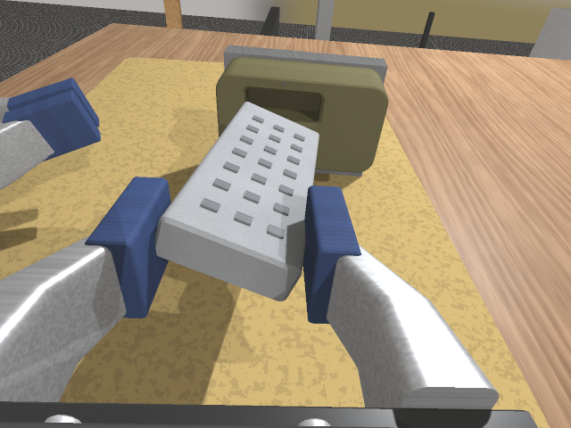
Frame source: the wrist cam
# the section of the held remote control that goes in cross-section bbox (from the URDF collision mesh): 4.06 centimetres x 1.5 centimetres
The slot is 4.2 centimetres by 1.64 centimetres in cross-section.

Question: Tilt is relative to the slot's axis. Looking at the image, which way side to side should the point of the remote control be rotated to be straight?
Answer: Left

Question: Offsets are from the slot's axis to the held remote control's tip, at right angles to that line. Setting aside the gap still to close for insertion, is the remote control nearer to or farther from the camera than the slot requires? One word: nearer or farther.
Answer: farther

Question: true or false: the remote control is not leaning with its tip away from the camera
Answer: false

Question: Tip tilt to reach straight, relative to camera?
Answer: 4° toward the camera.

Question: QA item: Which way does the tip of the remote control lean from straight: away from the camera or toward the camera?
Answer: The tip leans 4° away from the camera.

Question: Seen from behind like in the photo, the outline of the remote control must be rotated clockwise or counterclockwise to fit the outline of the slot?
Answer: counterclockwise

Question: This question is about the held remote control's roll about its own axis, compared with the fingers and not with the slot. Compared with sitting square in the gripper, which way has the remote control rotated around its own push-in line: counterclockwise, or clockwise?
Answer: It has rotated clockwise, by 18 degrees.

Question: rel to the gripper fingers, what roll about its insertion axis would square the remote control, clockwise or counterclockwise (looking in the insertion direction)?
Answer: counterclockwise

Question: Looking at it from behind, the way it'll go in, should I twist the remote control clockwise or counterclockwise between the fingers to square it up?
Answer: counterclockwise
